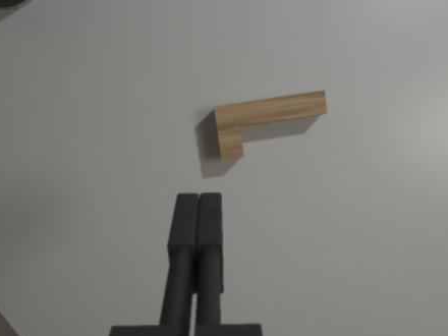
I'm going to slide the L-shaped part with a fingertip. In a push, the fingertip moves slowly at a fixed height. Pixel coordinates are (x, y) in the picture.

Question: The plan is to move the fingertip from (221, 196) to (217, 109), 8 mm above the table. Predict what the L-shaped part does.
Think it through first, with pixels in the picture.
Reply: In the picture, it goes mostly up.
The center of mass is at (260, 117).
The push's line passes left of the center of mass.
Pushing up, left of the center of mass, turns it clockwise.
Answer: It slides, and turns clockwise by about 40° (seen from above).
